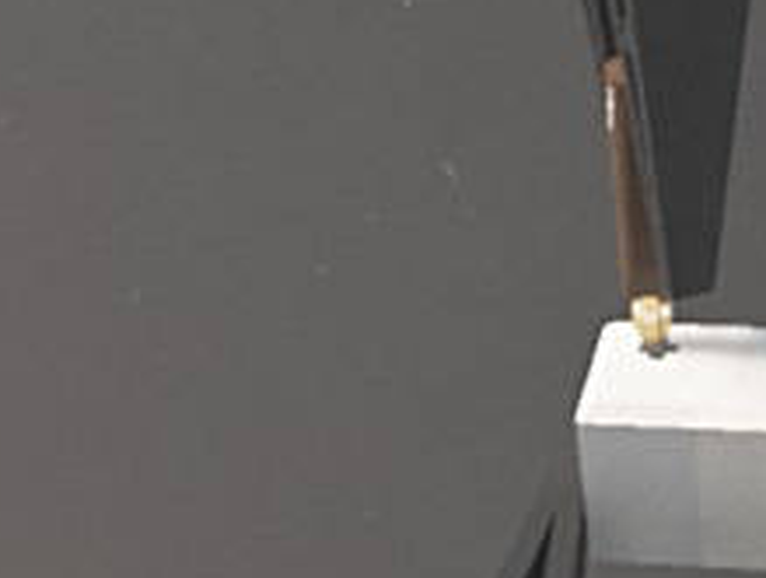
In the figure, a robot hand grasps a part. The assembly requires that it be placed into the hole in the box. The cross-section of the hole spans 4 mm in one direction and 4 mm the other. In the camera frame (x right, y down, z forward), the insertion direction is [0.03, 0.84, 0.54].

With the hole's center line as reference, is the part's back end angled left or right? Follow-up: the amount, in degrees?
right, 4 degrees
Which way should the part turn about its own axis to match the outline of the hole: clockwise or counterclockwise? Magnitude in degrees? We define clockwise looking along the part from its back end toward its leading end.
Hard to tell from this view: probably between 25 degrees clockwise and 16 degrees counterclockwise. A closer look or another angle would help.
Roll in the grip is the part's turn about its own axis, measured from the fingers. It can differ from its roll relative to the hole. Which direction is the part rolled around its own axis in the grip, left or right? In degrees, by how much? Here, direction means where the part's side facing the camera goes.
Hard to tell from this view: somewhere between 43 degrees left and 2 degrees left. A closer look or another angle would help.
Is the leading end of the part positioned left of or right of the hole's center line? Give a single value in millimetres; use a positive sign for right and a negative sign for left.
-0.6
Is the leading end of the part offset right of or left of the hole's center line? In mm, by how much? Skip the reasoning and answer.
left, 0.6 mm
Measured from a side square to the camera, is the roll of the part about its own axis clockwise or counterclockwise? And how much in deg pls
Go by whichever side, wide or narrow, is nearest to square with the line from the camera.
Can't tell exactly from this view: probably between 23 degrees clockwise and 18 degrees counterclockwise. I'd look again from closer, or from another side.
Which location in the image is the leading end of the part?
(651, 341)
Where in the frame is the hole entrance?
(658, 348)
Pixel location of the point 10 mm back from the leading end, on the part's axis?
(653, 256)
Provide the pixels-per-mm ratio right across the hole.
10.2
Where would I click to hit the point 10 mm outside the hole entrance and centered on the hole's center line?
(652, 261)
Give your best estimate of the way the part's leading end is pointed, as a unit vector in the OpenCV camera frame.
[-0.04, 0.82, 0.58]
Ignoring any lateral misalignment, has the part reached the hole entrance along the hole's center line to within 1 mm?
yes
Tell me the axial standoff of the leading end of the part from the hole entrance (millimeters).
0.2 mm
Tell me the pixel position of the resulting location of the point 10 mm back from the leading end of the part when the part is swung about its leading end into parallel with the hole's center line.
(645, 254)
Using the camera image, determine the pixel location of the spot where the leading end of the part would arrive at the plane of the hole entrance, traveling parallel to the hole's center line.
(651, 342)
